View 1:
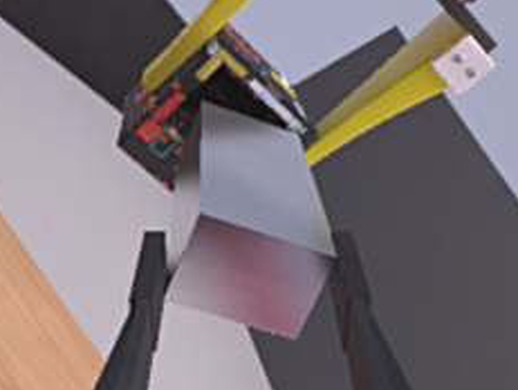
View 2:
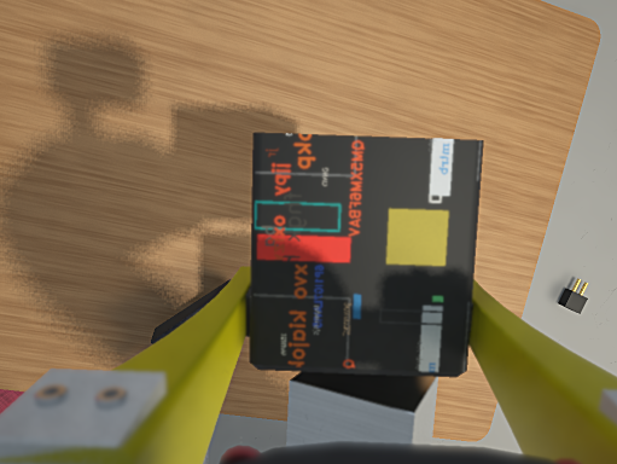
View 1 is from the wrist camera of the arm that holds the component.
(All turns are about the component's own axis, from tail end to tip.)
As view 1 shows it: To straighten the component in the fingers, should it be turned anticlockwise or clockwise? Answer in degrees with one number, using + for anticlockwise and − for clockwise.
21.2
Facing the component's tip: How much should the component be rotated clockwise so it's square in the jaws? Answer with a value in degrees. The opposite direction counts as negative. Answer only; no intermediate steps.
21.2
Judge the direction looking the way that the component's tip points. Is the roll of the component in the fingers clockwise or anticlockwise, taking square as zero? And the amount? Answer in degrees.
21.2° clockwise
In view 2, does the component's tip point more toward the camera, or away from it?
toward
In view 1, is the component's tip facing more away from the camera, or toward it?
away
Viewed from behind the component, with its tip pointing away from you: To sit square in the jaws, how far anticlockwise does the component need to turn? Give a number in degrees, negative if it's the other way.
21.2
